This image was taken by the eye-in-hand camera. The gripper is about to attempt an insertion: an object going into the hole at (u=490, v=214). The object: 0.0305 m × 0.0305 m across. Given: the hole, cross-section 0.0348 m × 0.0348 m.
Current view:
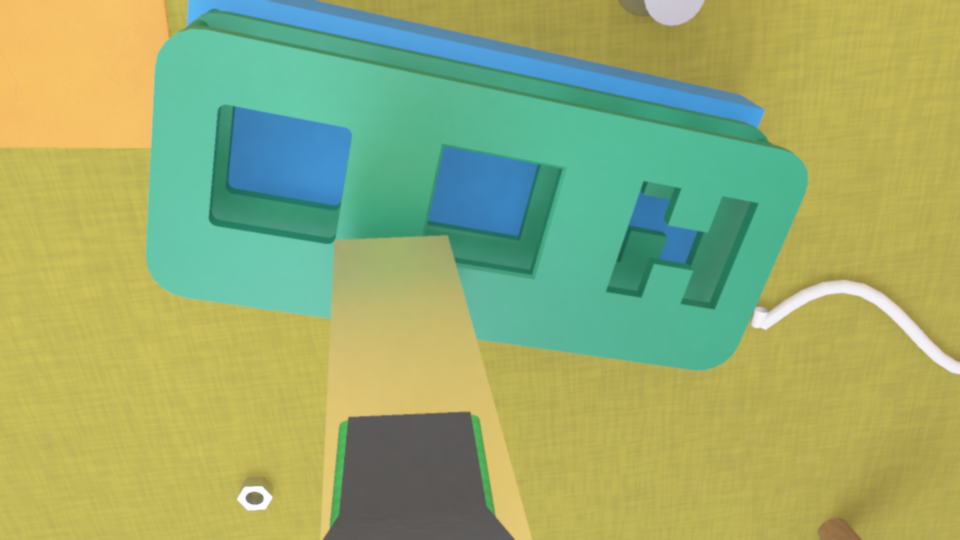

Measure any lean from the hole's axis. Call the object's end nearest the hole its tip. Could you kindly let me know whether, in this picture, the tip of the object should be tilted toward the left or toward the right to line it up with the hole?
The tip should be tilted toward the right.

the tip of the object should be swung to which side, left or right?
right

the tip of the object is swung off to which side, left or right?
left

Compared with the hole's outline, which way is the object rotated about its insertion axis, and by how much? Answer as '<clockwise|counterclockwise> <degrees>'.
counterclockwise 12

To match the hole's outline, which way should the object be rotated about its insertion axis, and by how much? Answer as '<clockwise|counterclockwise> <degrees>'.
clockwise 12

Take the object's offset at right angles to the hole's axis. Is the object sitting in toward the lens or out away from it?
out

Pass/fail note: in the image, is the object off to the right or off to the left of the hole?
Off to the left
